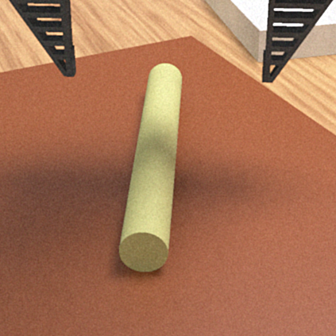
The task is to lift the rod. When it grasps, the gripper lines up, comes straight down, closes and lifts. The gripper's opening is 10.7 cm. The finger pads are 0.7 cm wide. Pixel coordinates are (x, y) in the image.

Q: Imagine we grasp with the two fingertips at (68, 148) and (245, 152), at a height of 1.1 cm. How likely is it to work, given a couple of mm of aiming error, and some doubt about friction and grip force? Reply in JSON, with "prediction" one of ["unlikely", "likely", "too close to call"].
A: {"prediction": "likely"}
